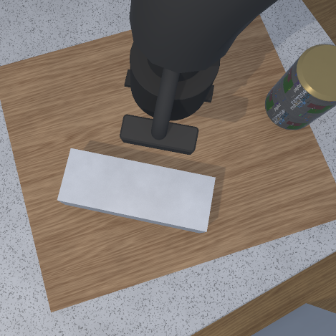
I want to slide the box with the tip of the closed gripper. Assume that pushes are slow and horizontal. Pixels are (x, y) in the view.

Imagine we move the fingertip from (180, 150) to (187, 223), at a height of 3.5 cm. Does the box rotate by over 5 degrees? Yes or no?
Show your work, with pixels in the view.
In the view, it goes mostly down.
The center of mass is at (136, 191).
The push's line passes right of the center of mass.
Pushing down, right of the center of mass, turns it clockwise.
Answer: Yes
